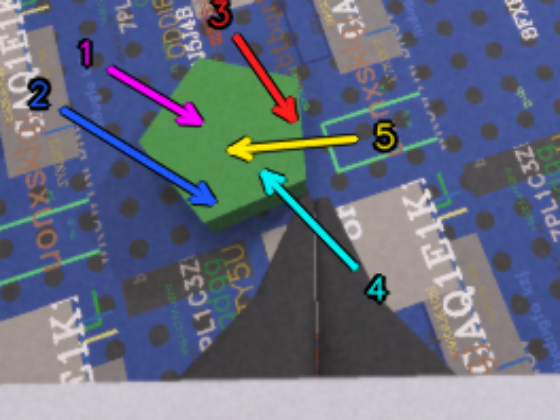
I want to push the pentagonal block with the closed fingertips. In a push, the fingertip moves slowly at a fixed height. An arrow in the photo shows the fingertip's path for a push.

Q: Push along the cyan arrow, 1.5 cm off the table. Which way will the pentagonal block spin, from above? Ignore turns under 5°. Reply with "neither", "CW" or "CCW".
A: neither
